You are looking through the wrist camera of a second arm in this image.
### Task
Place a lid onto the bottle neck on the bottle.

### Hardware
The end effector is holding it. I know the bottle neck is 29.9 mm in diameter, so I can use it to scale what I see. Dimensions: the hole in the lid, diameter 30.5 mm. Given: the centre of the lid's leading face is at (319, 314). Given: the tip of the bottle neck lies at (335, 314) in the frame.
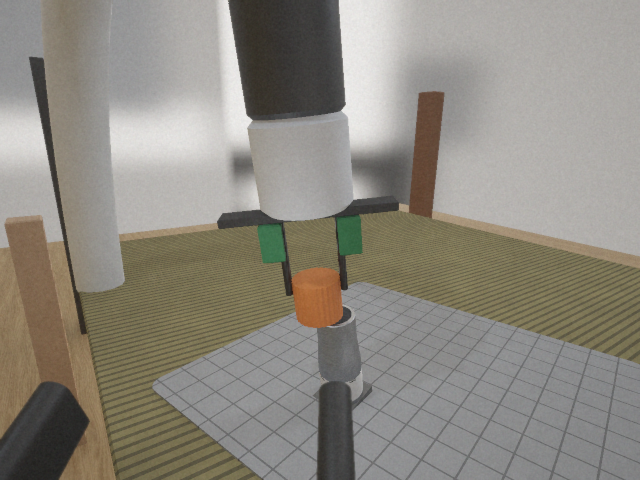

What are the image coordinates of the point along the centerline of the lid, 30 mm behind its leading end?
(315, 278)
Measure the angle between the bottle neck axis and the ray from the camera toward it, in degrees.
55°
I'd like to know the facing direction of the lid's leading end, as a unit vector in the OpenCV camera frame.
[0.10, 0.92, 0.38]
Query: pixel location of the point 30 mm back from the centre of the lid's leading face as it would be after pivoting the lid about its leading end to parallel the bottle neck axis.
(315, 279)
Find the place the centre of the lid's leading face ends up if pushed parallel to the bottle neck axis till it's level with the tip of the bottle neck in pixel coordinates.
(320, 317)
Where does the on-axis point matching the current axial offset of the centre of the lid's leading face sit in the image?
(335, 312)
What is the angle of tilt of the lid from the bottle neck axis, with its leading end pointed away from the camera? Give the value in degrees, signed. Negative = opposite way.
-3
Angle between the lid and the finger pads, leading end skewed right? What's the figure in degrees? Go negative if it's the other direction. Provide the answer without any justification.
0
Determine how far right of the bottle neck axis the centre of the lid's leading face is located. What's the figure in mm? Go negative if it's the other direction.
-11.4
